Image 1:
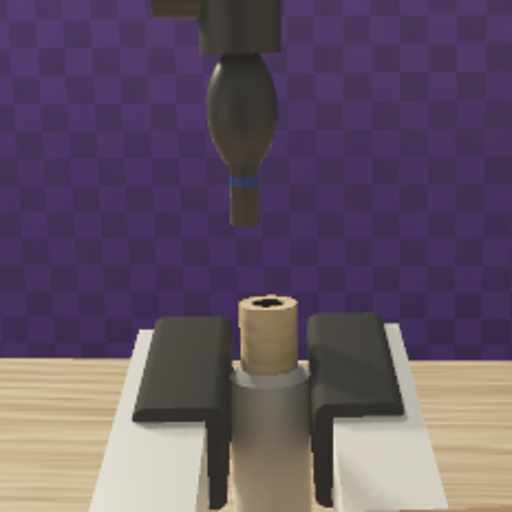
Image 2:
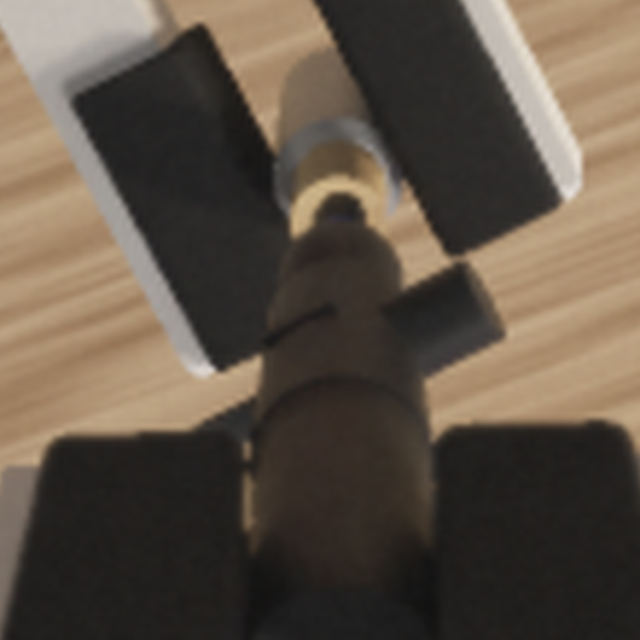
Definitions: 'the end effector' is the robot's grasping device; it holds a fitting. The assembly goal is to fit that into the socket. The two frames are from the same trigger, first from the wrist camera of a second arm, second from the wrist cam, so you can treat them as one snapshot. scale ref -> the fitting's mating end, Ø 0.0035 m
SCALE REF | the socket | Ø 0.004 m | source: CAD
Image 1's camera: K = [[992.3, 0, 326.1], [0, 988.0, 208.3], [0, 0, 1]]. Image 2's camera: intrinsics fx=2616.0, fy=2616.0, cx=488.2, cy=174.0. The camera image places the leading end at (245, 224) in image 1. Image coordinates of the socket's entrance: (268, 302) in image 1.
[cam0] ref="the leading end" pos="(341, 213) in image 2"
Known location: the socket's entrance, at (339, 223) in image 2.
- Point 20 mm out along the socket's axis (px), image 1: (264, 146)
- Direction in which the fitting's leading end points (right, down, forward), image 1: [0.01, 0.99, 0.16]
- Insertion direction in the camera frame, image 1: [0.01, 0.99, 0.16]
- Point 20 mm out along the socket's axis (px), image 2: (339, 328)
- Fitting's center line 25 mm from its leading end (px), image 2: (341, 356)
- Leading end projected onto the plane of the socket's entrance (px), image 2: (340, 161)
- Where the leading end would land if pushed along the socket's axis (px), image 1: (247, 312)

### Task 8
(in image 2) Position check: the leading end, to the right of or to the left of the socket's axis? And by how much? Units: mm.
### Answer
0.1 mm right

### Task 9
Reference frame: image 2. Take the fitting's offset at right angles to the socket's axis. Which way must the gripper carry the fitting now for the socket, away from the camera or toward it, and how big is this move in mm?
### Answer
Away from the camera, 5.0 mm.

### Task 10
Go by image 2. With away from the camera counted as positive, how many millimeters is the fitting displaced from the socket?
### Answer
-5.0 mm
